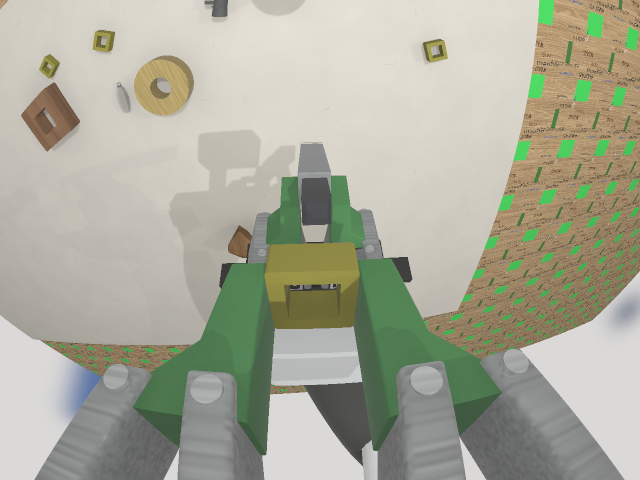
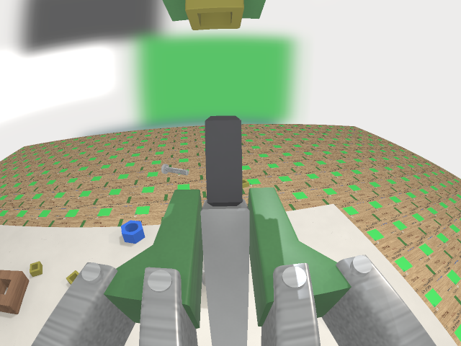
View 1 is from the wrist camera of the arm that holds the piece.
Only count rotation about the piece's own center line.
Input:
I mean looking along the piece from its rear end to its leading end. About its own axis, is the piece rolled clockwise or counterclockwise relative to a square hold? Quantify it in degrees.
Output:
0°

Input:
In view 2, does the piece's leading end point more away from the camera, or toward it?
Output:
toward

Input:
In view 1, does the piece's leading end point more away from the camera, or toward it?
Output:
away
